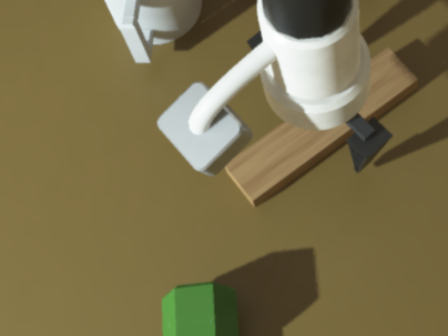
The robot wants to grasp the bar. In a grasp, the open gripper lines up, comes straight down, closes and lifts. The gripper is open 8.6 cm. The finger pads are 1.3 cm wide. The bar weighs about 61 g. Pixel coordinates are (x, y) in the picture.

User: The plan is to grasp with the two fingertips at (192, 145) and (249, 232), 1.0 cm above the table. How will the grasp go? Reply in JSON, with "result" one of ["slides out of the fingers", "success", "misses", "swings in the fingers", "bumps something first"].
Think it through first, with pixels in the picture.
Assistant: Way in: clear.
Between the pads: nothing. They close 0.5 cm to the side of it.
Answer: {"result": "misses"}
